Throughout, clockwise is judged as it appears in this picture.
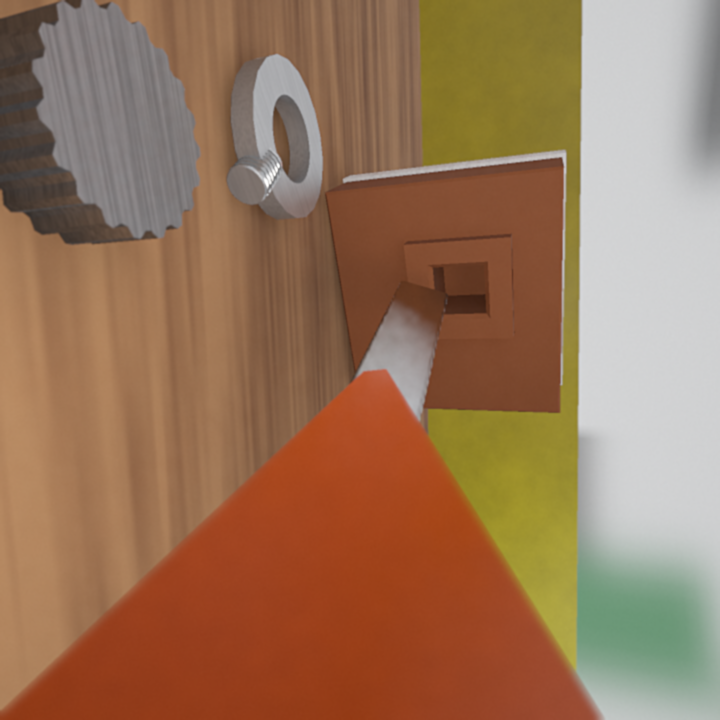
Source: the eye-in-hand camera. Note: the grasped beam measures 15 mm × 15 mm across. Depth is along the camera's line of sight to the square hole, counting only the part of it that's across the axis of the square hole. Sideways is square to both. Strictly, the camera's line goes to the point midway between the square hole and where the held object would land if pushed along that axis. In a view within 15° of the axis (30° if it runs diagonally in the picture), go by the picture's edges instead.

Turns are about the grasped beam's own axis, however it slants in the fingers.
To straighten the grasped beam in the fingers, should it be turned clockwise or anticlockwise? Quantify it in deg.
21° anticlockwise

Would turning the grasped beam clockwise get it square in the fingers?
No
